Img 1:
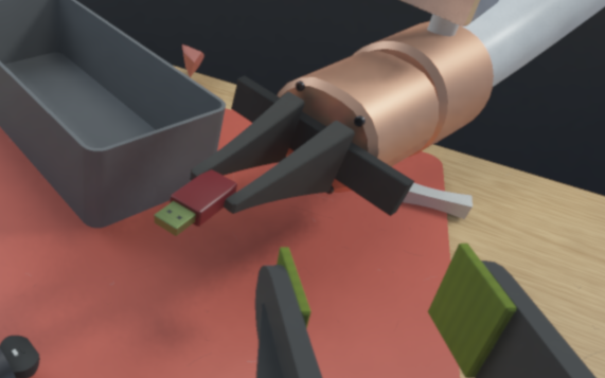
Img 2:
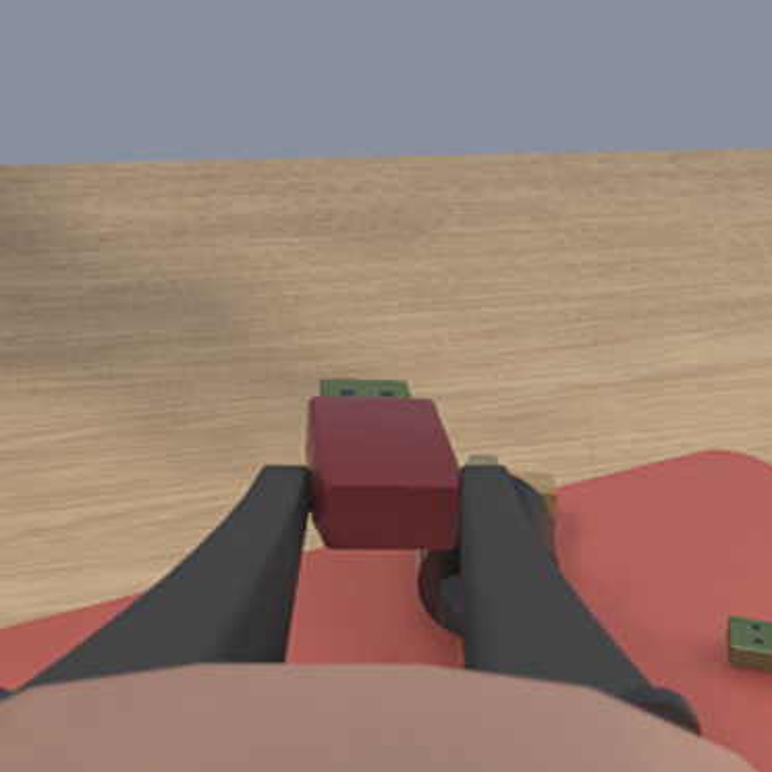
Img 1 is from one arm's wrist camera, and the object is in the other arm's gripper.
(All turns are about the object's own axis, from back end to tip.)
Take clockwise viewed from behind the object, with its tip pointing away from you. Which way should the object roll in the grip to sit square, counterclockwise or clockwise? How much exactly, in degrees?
Counterclockwise, 5 degrees
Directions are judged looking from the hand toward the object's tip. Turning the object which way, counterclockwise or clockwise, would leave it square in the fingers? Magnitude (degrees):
Counterclockwise, 5 degrees
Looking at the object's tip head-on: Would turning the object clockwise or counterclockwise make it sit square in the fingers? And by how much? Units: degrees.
Clockwise, 5 degrees
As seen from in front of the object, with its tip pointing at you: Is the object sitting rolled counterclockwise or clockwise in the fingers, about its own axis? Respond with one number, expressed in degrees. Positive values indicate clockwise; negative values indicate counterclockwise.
-5
